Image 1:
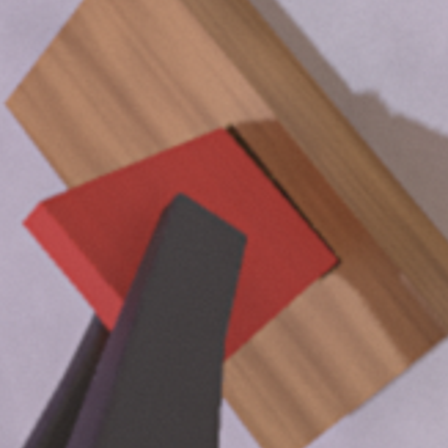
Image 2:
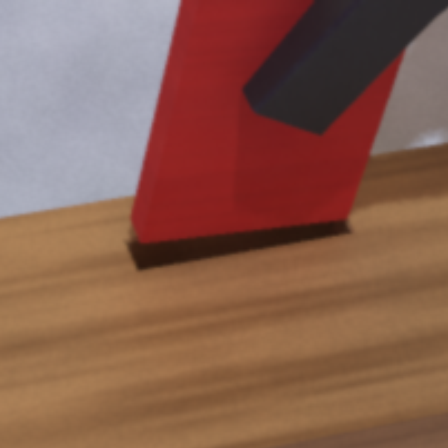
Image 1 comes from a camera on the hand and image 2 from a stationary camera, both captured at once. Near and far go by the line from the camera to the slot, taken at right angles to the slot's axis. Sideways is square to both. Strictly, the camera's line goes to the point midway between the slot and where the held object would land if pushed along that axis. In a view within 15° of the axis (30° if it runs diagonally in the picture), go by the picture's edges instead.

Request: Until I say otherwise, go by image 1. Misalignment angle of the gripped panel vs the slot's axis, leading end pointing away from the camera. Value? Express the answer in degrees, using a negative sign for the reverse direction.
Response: 1

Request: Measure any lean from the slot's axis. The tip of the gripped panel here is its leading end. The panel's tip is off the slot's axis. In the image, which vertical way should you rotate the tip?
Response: Down

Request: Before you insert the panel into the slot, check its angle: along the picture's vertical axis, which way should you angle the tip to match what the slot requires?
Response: Down

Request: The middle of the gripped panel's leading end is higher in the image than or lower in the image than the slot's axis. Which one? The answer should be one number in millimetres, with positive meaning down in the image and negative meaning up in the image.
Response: -0.3

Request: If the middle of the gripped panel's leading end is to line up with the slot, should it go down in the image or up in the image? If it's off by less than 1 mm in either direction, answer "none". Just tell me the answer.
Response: none

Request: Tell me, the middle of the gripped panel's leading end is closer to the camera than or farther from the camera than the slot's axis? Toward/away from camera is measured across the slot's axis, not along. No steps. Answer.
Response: closer

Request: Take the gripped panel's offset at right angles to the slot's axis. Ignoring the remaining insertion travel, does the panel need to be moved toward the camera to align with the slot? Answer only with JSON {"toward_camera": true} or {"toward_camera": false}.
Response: {"toward_camera": false}

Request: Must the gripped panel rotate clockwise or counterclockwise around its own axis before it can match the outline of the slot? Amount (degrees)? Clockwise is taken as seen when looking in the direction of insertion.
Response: 0°
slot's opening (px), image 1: x=275, y=201
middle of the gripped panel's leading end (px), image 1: x=271, y=201
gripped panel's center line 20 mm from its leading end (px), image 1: x=215, y=236
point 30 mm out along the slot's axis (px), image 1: x=178, y=246
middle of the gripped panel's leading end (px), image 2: x=239, y=219
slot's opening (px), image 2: x=239, y=235
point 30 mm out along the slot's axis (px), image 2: x=268, y=90
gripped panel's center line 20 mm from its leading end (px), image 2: x=267, y=122
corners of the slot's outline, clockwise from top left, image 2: x=126, y=240, x=338, y=203, x=352, y=231, x=138, y=269
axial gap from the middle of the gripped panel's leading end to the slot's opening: 2.5 mm
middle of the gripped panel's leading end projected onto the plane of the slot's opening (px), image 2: x=237, y=230
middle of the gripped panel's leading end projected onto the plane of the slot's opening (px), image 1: x=278, y=197
